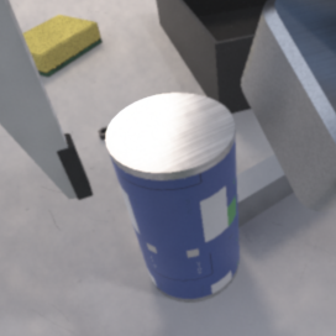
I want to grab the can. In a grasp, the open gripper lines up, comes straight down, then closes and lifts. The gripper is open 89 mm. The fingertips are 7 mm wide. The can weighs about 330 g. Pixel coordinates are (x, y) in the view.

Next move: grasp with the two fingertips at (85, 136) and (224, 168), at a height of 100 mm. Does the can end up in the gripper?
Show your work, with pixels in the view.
Way in: a finger hits the can at (227, 132).
Answer: No
